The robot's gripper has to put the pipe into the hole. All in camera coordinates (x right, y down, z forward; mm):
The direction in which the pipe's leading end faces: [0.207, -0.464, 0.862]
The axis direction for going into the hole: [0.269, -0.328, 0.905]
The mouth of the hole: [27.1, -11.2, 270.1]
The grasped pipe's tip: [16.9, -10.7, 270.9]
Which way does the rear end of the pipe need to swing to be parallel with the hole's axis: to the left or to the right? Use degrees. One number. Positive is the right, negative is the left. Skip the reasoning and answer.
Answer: -4

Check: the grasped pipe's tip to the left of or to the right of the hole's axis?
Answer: Left

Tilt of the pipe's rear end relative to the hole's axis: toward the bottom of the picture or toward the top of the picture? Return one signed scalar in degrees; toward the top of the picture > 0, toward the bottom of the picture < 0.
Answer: -8
